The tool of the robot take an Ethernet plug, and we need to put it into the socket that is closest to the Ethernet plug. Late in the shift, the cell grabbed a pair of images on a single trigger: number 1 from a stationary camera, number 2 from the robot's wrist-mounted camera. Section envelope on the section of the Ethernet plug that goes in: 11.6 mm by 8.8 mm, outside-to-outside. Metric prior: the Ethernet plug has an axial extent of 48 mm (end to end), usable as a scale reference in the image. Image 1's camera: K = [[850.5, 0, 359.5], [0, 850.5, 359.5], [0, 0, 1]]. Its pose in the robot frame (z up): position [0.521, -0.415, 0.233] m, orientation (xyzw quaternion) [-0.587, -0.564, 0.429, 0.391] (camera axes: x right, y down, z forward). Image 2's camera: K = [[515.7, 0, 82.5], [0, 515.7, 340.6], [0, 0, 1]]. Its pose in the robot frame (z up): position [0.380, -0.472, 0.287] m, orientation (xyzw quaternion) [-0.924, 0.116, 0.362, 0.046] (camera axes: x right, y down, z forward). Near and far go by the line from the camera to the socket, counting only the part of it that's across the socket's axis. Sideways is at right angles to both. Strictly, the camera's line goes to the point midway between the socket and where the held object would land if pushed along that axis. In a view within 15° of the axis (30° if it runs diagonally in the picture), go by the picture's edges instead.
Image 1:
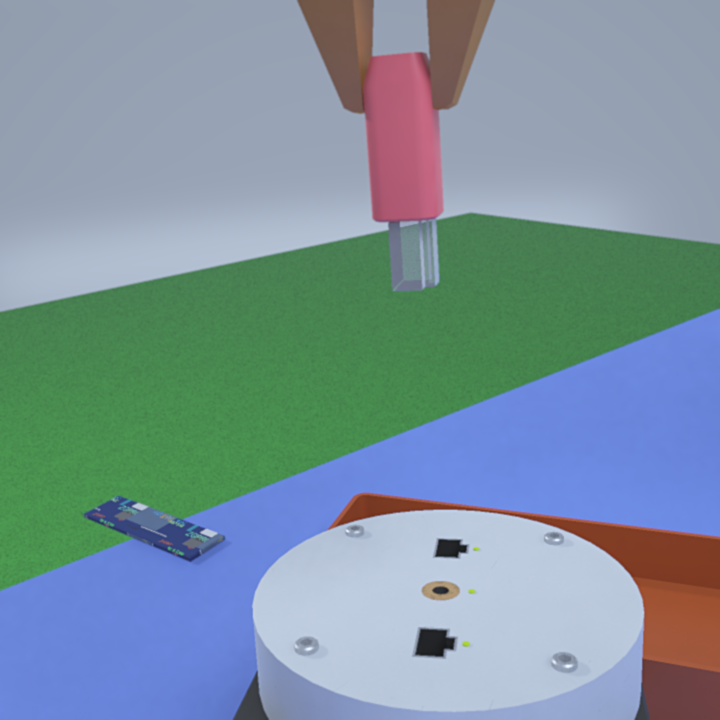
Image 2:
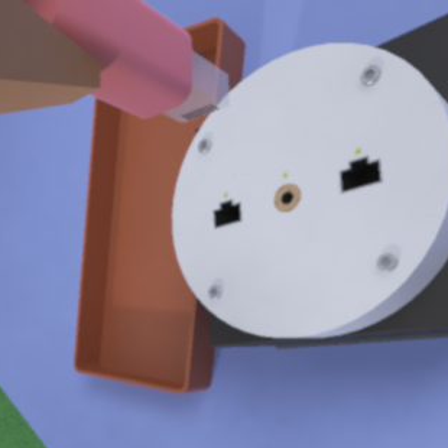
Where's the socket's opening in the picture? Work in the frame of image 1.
(431, 642)

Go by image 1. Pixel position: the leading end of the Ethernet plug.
(412, 285)

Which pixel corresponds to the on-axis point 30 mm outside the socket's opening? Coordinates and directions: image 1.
(428, 530)

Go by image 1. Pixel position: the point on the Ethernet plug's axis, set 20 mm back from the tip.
(407, 194)

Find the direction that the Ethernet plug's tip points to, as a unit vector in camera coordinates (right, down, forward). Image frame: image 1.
[0.08, 0.96, 0.28]

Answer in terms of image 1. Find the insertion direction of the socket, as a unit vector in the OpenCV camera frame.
[0.05, 0.97, 0.24]

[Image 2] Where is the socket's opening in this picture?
(360, 176)

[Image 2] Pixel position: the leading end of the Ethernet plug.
(205, 100)

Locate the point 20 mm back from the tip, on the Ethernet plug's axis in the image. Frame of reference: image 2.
(148, 68)

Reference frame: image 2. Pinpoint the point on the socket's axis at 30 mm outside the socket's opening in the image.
(321, 155)

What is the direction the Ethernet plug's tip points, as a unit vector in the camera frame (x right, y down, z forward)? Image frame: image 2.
[0.71, -0.03, 0.71]

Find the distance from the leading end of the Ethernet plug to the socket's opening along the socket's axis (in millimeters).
89.0

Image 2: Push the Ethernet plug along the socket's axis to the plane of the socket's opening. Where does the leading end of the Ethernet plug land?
(361, 181)

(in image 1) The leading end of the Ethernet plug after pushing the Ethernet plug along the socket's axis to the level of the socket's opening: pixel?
(424, 642)

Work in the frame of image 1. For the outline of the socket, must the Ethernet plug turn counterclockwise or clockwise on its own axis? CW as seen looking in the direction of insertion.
Counterclockwise

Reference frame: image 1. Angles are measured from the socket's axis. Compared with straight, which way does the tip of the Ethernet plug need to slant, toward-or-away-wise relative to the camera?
Toward the camera

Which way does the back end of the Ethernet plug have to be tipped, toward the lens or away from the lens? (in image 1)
Away from the lens

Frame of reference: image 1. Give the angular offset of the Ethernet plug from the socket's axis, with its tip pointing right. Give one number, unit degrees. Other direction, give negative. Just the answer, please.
2

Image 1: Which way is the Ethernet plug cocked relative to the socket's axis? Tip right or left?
Right
